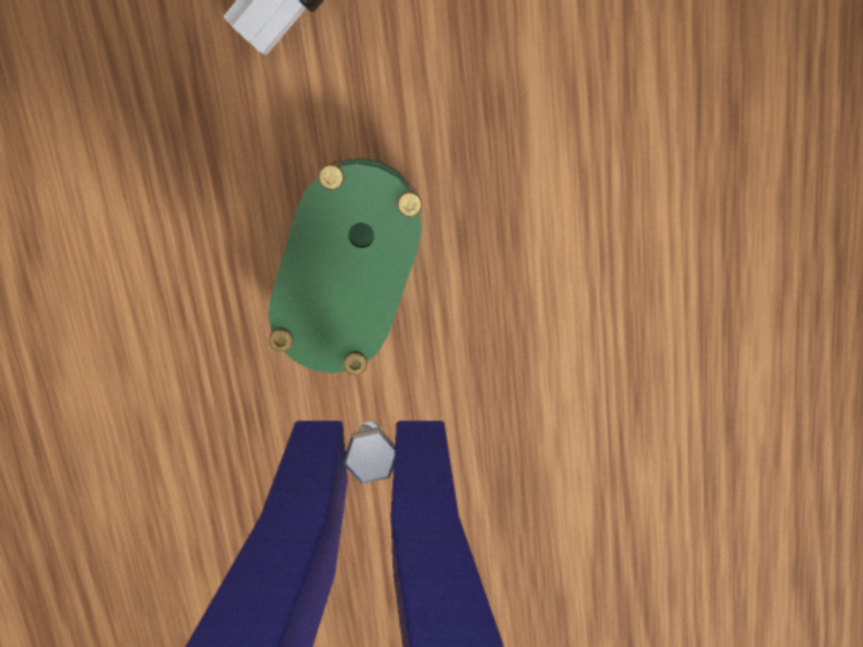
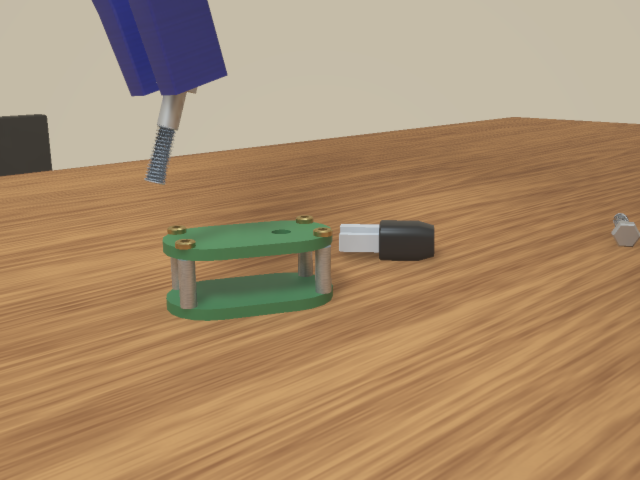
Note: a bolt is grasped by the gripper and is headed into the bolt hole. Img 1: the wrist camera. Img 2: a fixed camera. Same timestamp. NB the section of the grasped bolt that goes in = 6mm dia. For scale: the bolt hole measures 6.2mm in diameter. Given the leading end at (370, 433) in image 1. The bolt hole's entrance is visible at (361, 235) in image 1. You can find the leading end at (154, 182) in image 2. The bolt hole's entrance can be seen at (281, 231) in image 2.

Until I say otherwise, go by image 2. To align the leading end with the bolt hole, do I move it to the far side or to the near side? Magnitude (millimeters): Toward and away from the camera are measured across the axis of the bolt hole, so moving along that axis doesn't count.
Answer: Far side, 22.4 mm
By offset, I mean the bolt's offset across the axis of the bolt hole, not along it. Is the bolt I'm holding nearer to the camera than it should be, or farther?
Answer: It's nearer than it should be.
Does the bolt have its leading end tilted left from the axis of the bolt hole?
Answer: Yes
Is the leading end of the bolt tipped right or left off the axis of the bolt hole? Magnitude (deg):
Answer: Left, 16 degrees
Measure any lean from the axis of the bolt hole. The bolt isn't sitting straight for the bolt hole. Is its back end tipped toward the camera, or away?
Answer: Away
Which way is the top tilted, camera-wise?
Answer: Away from the camera.
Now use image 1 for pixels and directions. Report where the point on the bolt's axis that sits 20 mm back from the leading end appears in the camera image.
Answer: (370, 448)
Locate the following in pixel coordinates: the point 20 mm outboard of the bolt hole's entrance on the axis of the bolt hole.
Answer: (356, 251)
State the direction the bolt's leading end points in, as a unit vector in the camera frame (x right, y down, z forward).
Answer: [-0.09, 0.01, 1.00]
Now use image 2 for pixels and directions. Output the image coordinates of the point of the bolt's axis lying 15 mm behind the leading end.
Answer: (167, 128)
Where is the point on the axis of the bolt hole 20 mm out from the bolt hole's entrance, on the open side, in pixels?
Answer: (279, 168)
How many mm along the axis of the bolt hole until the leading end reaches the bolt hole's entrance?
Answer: 20.6 mm
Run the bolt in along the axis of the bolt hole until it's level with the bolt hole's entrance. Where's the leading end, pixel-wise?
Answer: (159, 255)
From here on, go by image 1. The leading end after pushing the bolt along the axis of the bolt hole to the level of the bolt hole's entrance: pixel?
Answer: (373, 399)
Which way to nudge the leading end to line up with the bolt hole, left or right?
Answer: Left
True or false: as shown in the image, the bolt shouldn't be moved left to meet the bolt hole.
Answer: False
